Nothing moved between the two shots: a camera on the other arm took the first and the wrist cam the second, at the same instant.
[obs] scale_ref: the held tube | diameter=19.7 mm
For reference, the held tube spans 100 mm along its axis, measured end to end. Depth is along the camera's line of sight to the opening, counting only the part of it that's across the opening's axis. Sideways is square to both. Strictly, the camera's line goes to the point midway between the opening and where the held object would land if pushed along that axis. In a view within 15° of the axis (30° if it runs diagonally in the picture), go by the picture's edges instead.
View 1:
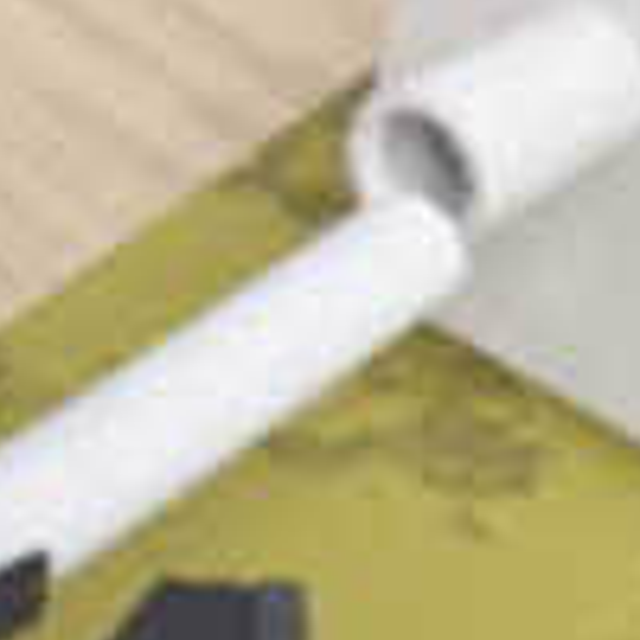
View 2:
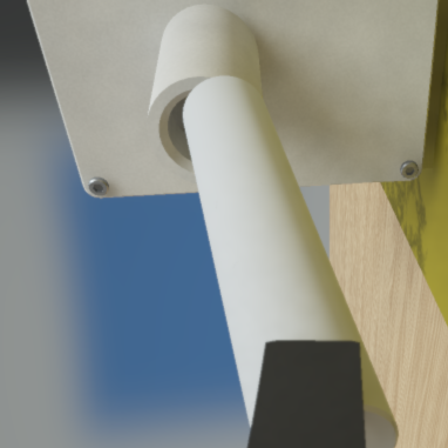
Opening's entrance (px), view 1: (416,173)
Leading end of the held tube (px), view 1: (417,244)
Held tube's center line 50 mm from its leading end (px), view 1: (198,398)
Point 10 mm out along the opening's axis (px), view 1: (379,193)
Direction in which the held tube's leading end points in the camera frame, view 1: [0.67, -0.35, 0.66]
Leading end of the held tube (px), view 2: (225,116)
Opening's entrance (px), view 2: (207,134)
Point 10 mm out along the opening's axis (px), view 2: (206,153)
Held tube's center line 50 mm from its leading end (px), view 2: (264,240)
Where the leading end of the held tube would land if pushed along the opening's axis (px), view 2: (225,99)
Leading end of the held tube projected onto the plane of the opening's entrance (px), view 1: (452,223)

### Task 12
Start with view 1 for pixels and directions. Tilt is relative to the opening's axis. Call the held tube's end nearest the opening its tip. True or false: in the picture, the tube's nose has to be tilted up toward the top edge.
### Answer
False

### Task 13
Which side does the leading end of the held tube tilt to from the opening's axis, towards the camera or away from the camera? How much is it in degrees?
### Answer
Towards, 7°

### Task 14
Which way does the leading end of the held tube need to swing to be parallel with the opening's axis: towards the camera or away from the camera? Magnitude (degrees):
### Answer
Away, 7°

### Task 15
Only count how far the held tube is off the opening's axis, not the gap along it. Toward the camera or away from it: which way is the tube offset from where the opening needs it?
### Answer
Toward

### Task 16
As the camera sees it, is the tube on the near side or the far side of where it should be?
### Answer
the near side

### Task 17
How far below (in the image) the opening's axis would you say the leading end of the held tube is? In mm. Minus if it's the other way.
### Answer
10

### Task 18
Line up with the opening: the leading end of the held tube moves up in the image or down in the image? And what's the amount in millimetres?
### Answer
Up, 10 mm
